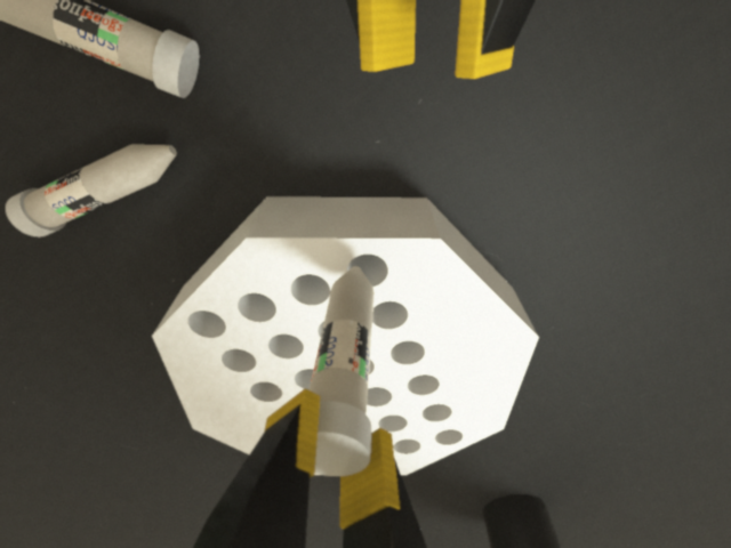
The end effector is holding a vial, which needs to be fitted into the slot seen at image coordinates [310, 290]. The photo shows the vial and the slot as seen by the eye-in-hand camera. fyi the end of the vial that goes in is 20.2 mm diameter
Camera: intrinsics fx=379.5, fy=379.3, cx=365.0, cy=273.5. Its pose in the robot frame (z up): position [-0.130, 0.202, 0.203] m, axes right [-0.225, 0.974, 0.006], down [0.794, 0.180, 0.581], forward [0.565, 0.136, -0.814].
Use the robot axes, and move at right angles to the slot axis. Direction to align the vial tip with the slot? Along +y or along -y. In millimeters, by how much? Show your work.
Move right ≈ -22.0 mm, along [-0.09, 1.00, 0.00]
Move to the far side ≈ 16.0 mm, along [1.00, 0.09, 0.00]
y: -22.0 × 1.0 + 16.0 × 0.09 = -20.6 mm
So: 20.6 mm -y

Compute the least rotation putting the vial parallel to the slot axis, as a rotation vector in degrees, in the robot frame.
[-4, -1, 0]

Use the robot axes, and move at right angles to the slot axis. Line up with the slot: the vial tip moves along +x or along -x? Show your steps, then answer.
Move right ≈ -22.0 mm, along [-0.09, 1.00, 0.00]
Move to the far side ≈ 16.0 mm, along [1.00, 0.09, 0.00]
x: -22.0 × -0.09 + 16.0 × 1.0 = 18.0 mm
So: +x

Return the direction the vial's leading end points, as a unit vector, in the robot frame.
[-0.01, 0.07, -1.00]

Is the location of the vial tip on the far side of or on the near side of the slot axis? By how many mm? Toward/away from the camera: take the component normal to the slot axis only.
16.0 mm to the near side

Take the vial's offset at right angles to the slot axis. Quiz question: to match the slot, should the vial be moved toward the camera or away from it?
Away from it

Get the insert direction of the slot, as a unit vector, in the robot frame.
[0.00, 0.00, -1.00]

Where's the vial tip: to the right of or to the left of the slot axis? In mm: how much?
22.0 mm right

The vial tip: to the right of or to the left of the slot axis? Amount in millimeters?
22.0 mm right

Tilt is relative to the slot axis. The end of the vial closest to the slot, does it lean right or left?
It leans right.

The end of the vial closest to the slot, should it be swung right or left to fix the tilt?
It should be swung left.

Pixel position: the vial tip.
(355, 270)

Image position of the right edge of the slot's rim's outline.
(330, 292)

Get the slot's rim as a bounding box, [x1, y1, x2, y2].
[290, 274, 330, 305]

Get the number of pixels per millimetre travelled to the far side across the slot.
1.5

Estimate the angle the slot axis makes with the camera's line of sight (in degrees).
39

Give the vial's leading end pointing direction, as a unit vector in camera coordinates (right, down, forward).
[0.06, -0.58, 0.81]

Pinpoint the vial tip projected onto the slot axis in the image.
(310, 290)

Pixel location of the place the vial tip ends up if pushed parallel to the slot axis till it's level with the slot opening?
(355, 270)
